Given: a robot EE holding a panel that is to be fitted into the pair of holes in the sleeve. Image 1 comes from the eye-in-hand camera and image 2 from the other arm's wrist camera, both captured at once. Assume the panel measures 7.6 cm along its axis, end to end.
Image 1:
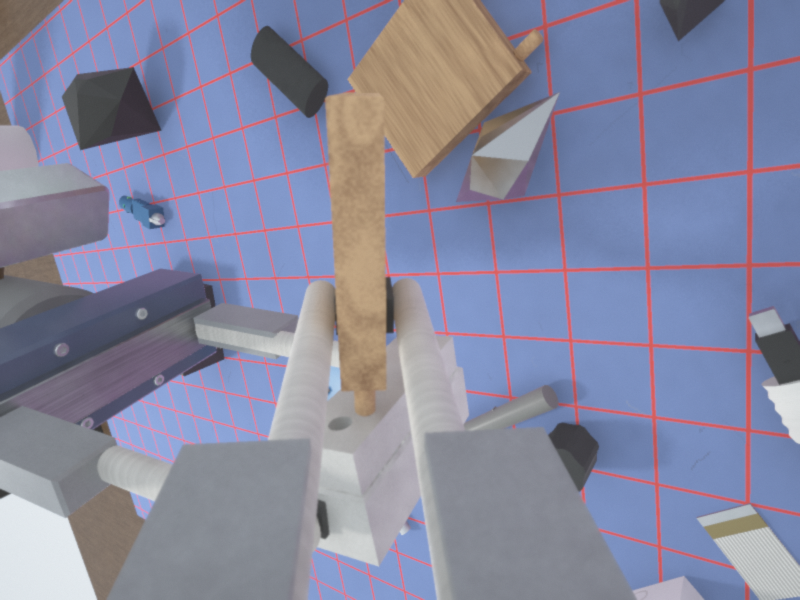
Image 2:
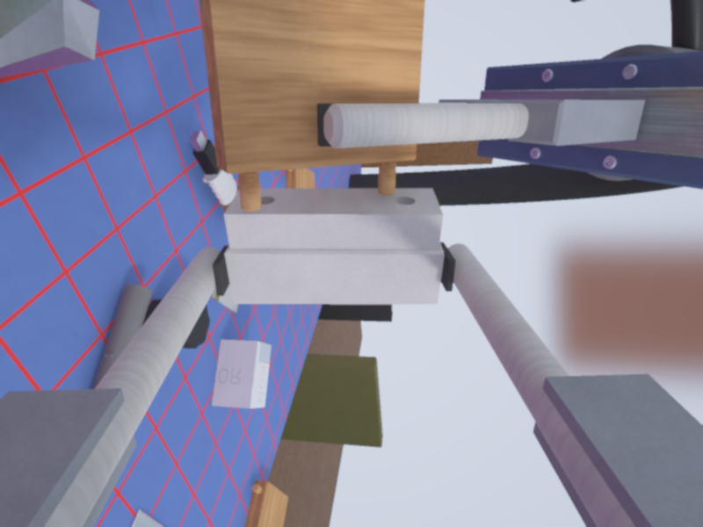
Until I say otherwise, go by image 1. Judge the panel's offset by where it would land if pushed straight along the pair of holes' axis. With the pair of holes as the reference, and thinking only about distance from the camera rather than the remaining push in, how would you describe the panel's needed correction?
Closer to the camera
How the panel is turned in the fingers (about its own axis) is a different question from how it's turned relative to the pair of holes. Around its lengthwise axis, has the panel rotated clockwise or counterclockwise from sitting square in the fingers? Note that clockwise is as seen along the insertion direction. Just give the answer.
Clockwise
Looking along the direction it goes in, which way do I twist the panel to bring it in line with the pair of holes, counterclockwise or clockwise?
Twist it 29.4° clockwise.
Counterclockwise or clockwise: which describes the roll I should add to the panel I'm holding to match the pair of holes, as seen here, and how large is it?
Clockwise, 29.4°.
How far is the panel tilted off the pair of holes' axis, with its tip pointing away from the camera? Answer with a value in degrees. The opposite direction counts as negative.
6.4
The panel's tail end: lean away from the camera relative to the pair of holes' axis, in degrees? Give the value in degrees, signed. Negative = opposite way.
-6.4
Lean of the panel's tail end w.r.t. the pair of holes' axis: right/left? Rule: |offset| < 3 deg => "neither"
Right
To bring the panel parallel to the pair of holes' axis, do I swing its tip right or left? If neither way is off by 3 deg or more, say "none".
Right
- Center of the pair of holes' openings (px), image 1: [381, 380]
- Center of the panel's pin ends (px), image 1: [366, 366]
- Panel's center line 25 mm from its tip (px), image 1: [364, 290]
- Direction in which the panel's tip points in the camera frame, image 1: [0.00, 0.91, 0.40]
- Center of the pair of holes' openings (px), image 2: [334, 200]
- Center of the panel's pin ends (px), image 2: [324, 200]
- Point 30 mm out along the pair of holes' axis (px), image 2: [332, 99]
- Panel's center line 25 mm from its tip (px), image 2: [322, 111]
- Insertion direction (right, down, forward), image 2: [0.00, 0.85, 0.53]
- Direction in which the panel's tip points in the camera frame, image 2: [-0.01, 0.93, 0.36]
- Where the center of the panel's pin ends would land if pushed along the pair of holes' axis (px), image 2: [324, 209]
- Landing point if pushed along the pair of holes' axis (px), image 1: [367, 374]
